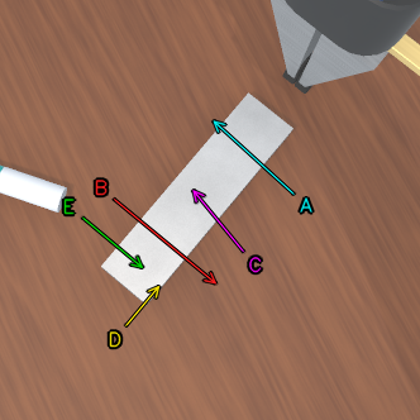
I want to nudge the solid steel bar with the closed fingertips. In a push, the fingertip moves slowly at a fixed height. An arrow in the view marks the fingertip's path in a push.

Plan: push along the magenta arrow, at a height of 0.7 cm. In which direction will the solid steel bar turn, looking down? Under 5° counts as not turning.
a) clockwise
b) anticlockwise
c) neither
c
